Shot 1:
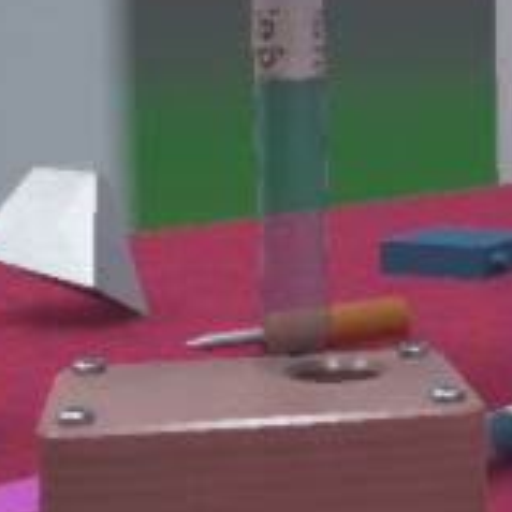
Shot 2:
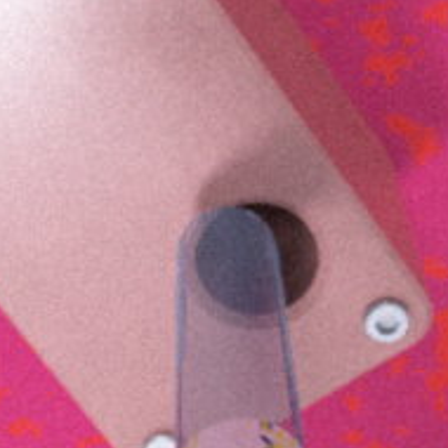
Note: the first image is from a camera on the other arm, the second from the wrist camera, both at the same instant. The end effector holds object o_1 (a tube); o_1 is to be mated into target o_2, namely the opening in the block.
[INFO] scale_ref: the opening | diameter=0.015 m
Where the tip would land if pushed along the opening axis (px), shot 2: (225, 224)
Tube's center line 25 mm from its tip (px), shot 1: (292, 205)
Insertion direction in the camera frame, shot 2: [0.00, -0.27, 0.96]
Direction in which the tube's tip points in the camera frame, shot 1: [0.02, 1.00, 0.02]
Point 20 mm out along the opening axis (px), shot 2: (261, 356)
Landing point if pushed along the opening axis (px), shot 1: (297, 372)
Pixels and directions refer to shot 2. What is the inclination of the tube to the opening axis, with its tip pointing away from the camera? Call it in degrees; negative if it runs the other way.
1.0
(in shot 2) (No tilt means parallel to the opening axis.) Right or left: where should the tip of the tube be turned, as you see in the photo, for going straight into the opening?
right
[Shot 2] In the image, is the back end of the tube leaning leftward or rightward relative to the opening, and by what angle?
Rightward, 1.6°
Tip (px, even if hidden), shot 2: (225, 234)
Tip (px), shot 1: (296, 356)
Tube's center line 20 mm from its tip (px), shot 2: (231, 322)
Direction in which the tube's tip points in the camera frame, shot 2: [-0.03, -0.26, 0.97]
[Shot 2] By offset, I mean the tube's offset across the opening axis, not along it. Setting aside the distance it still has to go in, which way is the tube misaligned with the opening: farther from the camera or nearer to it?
Nearer
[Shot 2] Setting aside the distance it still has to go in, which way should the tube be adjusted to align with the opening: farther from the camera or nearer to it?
Farther
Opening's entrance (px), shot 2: (257, 264)
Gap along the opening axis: 3 mm
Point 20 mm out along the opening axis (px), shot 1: (333, 251)
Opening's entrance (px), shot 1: (336, 370)
